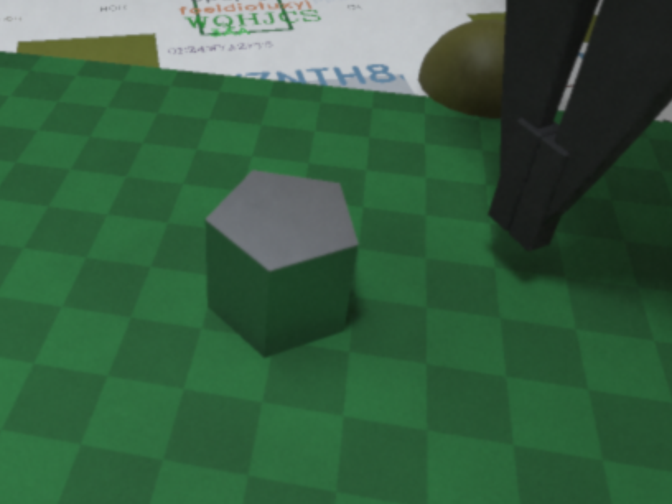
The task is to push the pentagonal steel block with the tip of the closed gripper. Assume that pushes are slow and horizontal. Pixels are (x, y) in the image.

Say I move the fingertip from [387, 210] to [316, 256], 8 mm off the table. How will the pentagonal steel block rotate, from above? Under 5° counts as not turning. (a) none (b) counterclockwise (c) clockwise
a
